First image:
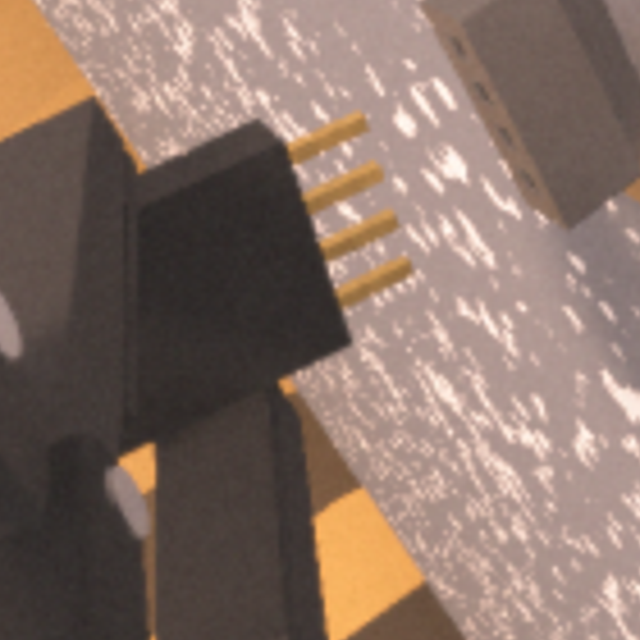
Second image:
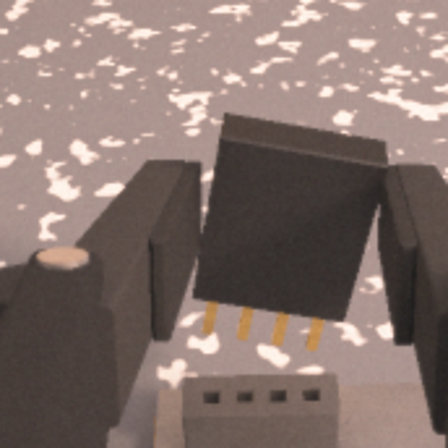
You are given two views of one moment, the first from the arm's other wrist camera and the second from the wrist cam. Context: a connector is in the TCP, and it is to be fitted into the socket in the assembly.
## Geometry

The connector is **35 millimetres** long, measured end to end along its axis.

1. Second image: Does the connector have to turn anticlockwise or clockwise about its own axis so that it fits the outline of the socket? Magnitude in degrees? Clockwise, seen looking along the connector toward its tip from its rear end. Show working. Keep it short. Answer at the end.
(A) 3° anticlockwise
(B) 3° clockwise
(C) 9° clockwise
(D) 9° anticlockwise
Across its tip, its midline runs from [202, 330] to [316, 347]
Matched to the socket, that would run from [202, 332] to [316, 345]
So it's rolled about 3° clockwise
Answer: A
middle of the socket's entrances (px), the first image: [494, 116]
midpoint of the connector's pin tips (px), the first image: [387, 194]
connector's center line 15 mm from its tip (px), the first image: [236, 266]
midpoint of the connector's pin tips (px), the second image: [259, 339]
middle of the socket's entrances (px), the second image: [260, 395]
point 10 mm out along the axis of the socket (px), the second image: [259, 348]
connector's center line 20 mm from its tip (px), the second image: [284, 230]
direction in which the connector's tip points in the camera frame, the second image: [-0.21, 0.81, 0.55]
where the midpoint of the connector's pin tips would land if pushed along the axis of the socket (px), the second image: [261, 396]
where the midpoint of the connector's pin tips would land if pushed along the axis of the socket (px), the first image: [495, 117]
